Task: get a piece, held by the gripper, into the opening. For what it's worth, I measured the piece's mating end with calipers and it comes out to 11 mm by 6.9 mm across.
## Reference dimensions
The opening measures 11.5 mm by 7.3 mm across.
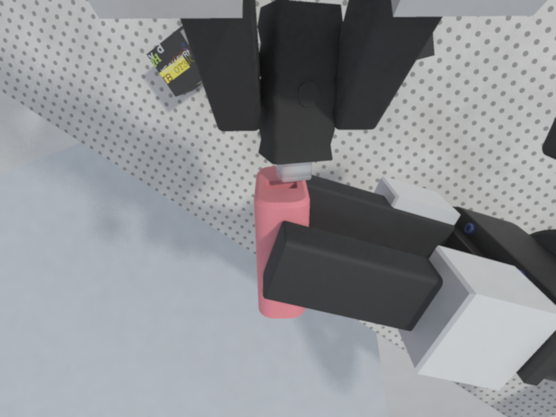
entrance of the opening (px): (281, 184)
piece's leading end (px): (293, 178)
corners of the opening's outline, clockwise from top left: (265, 180), (296, 180), (297, 188), (264, 188)
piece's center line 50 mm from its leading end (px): (299, 15)
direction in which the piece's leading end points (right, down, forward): [-0.02, 0.92, 0.39]
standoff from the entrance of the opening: 2.7 mm
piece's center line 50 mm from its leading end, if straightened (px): (296, 14)
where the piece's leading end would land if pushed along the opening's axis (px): (293, 185)
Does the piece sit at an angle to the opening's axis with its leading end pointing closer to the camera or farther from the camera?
closer
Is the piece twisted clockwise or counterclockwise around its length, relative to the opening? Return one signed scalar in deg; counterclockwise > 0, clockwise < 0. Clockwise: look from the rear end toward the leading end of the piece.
18.7
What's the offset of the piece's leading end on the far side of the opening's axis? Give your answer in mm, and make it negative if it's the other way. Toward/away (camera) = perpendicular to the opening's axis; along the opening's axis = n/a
-0.7
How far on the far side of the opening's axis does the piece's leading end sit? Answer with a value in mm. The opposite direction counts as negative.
-0.7
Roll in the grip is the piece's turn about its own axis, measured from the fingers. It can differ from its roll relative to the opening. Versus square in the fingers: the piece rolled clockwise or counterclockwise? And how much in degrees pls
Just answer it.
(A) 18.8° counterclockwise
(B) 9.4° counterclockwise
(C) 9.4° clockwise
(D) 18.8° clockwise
A
